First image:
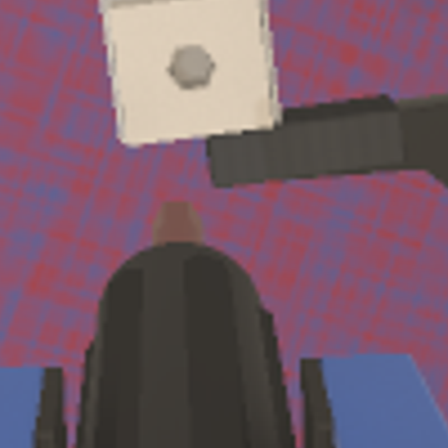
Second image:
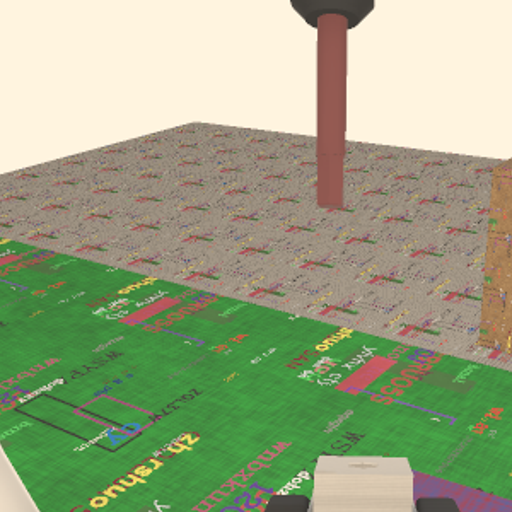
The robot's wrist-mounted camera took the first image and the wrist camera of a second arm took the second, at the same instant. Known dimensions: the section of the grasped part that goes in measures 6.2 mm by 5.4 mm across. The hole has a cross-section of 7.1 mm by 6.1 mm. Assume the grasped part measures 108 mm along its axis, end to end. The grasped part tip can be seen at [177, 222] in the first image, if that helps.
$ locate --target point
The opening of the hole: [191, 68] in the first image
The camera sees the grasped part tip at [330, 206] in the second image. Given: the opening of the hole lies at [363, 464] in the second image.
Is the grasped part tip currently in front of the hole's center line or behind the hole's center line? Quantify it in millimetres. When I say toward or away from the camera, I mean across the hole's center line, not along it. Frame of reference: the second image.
3.8 mm behind
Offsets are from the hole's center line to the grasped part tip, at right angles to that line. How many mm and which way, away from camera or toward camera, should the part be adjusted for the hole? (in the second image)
3.8 mm toward the camera.
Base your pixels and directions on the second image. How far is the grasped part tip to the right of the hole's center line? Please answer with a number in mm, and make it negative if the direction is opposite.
-8.0
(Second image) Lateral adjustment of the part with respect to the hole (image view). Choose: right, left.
Right
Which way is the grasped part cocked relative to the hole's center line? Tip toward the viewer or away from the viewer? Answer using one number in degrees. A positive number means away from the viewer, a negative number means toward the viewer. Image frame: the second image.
0
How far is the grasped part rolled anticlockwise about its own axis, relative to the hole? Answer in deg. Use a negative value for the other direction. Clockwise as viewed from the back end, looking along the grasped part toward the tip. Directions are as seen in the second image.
-3
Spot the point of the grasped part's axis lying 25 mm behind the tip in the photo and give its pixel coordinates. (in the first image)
[179, 281]
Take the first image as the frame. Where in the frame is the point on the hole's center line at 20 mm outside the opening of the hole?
[193, 95]
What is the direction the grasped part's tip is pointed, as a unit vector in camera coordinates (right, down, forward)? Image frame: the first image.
[-0.02, -0.22, 0.98]
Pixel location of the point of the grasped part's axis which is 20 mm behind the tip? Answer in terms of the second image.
[331, 105]
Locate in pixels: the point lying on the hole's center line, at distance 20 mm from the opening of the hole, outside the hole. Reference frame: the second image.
[365, 373]
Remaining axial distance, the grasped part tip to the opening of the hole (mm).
54.8 mm
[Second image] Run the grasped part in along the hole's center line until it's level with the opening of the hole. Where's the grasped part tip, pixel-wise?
[327, 461]
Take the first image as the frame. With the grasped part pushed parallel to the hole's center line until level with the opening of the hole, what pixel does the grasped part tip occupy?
[174, 125]
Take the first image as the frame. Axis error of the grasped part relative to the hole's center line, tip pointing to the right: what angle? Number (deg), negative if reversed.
0
